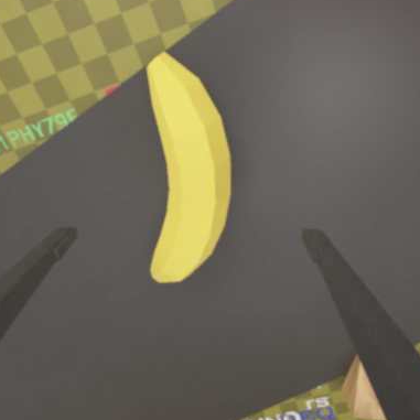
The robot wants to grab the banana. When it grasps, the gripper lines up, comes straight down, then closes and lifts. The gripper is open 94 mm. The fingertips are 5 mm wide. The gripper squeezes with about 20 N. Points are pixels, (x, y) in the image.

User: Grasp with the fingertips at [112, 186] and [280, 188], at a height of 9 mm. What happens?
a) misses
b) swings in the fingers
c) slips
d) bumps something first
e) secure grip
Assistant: e
